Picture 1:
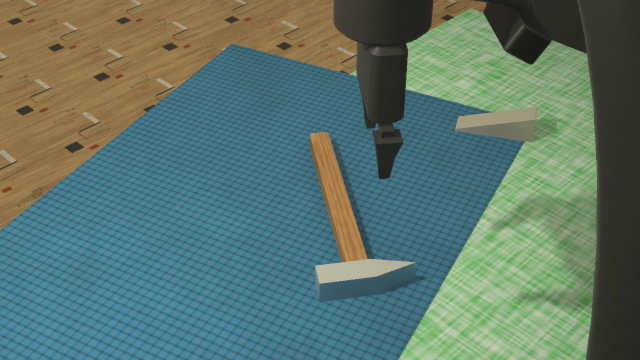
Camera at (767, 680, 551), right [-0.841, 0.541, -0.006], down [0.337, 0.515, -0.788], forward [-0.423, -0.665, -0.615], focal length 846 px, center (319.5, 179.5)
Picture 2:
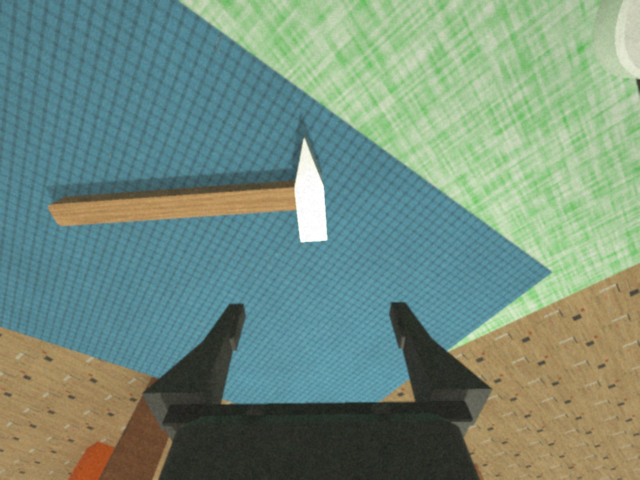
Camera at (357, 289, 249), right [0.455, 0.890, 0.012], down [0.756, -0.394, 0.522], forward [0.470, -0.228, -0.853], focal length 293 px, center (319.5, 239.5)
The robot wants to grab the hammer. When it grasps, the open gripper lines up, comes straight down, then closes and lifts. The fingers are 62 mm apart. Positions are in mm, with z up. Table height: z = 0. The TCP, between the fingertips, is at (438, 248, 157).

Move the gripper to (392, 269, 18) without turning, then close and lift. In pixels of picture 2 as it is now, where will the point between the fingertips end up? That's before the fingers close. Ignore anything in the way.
(313, 123)

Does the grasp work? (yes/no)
no

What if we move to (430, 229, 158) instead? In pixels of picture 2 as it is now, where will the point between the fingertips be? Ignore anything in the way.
(270, 314)

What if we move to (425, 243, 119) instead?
(296, 243)

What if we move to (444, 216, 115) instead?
(273, 282)

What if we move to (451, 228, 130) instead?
(294, 301)

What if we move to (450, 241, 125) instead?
(315, 285)

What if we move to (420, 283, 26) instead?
(346, 152)

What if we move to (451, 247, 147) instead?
(328, 311)

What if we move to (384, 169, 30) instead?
(194, 180)
